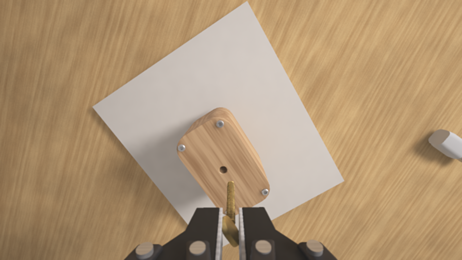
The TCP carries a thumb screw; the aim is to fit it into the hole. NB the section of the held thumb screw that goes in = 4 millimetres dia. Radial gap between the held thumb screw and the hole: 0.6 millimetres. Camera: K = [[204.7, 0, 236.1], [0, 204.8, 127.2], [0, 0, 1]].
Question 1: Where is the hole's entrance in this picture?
[223, 170]
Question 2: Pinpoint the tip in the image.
[230, 183]
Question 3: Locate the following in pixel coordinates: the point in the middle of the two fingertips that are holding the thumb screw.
[230, 224]
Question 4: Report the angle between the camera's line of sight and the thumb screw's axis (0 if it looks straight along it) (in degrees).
30°
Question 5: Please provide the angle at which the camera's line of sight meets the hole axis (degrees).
26°
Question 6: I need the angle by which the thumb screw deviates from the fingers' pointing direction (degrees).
0°
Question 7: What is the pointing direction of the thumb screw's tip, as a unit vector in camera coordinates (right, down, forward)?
[-0.03, -0.24, 0.97]
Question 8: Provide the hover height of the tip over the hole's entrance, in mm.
20 mm
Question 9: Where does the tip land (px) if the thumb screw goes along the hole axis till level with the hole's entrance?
[230, 168]
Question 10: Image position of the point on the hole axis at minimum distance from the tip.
[221, 185]
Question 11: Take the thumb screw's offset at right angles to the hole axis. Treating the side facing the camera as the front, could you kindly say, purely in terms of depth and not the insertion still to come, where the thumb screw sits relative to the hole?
In front of it
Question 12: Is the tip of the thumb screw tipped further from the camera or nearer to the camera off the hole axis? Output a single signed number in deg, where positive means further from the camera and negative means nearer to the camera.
0
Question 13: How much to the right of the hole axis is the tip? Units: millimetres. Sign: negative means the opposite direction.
5
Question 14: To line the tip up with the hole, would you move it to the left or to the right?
left
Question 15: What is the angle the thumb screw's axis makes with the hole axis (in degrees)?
0°
